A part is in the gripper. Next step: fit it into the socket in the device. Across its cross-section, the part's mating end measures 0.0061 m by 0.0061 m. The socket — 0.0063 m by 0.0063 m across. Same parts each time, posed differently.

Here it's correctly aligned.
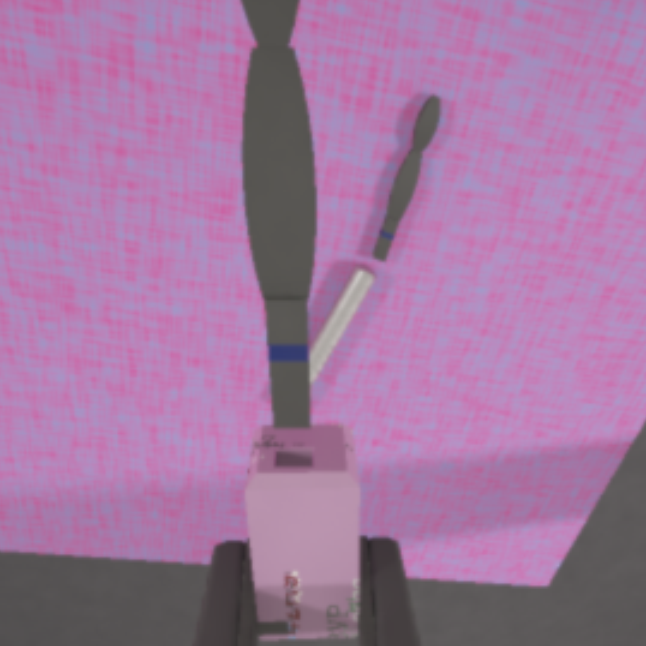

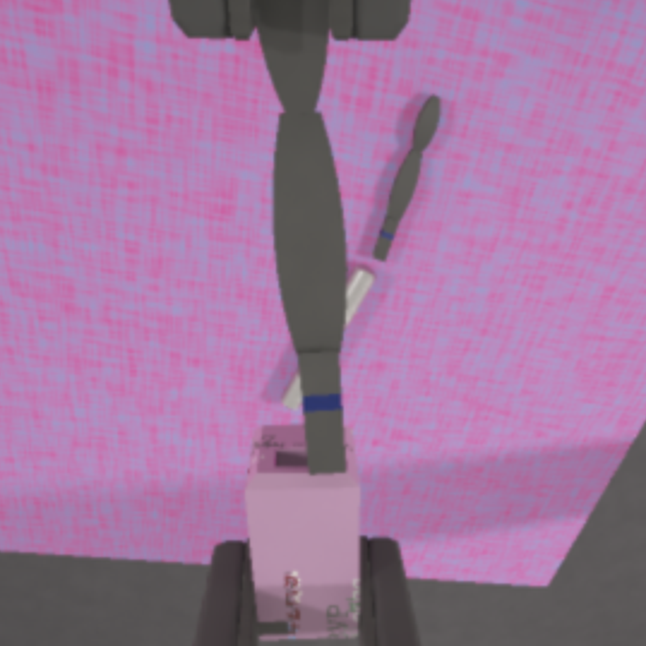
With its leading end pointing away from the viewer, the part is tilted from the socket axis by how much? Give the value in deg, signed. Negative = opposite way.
0

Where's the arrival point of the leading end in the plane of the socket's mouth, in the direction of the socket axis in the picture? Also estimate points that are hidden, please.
[327, 467]
